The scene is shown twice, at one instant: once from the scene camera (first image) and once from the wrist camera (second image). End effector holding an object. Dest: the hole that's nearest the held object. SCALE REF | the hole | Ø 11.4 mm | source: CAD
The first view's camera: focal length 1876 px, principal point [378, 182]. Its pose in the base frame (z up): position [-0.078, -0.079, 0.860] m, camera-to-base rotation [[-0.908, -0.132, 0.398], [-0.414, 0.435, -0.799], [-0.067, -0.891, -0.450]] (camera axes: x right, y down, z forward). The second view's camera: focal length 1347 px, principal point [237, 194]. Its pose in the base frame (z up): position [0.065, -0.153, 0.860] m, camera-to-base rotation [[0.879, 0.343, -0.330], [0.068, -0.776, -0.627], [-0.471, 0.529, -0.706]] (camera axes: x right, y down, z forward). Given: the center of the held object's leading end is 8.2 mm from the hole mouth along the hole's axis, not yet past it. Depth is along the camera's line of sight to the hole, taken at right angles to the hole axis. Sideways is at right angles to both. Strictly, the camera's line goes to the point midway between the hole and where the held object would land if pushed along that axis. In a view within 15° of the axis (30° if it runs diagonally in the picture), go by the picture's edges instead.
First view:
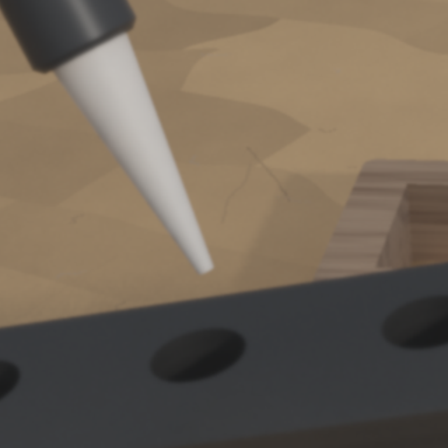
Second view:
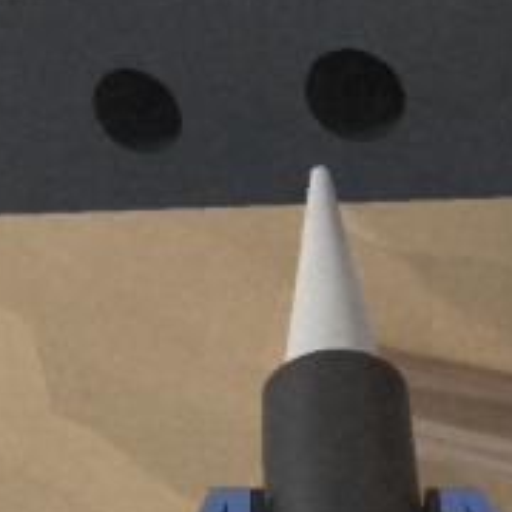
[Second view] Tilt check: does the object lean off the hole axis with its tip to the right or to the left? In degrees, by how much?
23° left
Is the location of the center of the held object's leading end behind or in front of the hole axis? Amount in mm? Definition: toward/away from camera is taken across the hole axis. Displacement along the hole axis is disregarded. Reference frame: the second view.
5.0 mm behind
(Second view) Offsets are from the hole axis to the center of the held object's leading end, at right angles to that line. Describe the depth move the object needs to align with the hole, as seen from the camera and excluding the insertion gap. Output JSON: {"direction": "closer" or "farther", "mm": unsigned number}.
{"direction": "closer", "mm": 5.0}
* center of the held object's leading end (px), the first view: [206, 270]
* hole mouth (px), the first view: [197, 354]
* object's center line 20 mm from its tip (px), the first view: [123, 116]
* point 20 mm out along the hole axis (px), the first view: [155, 202]
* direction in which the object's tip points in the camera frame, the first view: [0.45, 0.88, 0.13]
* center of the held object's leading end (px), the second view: [320, 173]
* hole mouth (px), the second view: [354, 96]
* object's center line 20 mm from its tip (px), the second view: [329, 317]
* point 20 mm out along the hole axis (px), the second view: [293, 194]
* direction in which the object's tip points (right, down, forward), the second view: [0.00, -0.69, 0.72]
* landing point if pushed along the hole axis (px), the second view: [343, 134]
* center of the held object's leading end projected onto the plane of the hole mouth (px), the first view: [222, 331]
